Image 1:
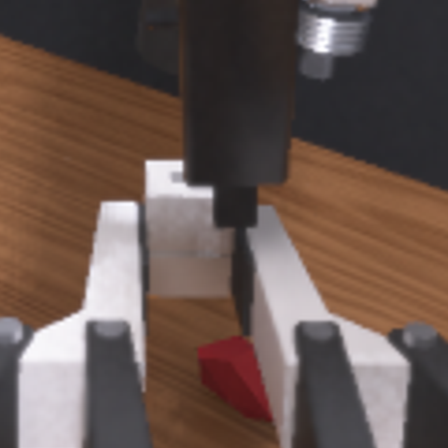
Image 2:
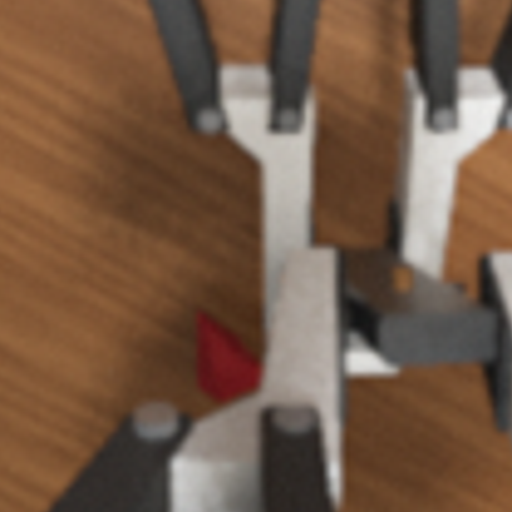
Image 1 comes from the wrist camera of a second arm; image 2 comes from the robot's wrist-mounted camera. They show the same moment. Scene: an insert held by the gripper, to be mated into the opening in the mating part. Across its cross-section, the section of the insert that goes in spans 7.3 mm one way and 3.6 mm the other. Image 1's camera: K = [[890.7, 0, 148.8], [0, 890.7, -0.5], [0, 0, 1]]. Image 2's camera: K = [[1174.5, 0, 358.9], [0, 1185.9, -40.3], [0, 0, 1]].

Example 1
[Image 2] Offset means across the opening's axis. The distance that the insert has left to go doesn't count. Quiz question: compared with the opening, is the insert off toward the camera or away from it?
Toward it

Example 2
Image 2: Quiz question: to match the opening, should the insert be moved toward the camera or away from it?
Away from it

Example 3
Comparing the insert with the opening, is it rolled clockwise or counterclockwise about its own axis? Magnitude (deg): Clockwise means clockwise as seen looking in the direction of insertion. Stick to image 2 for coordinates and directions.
Can't tell exactly from this view: somewhere between 6° clockwise and 29° counterclockwise. I'd look again from closer, or from another side.

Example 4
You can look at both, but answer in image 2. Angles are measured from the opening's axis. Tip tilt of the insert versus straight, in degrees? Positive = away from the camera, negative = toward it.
+13°

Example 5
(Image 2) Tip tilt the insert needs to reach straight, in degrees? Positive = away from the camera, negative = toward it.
-13°

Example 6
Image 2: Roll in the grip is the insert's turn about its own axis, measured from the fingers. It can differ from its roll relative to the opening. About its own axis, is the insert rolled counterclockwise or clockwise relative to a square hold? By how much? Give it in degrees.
Unclear from this view: probably between 23° clockwise and 12° counterclockwise. A closer look or another angle would help.

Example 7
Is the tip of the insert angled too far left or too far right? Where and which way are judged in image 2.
Too far left

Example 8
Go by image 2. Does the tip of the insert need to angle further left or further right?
Further right
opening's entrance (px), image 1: (190,176)
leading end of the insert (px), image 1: (234,220)
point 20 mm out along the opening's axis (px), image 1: (195,84)
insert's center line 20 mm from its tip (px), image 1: (235,136)
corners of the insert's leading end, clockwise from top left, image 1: (212,213), (254,211), (256,227), (214,229)
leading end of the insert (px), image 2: (331,255)
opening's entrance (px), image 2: (355,344)
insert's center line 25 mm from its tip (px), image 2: (359,277)
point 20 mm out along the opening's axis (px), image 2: (369,396)
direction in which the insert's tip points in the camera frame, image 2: [-0.22, 0.09, 0.97]
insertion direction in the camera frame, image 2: [-0.13, -0.16, 0.98]
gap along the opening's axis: 4.0 mm
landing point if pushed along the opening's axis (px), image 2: (329,247)
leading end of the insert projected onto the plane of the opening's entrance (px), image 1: (232,240)

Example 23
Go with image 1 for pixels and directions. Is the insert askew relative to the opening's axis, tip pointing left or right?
right
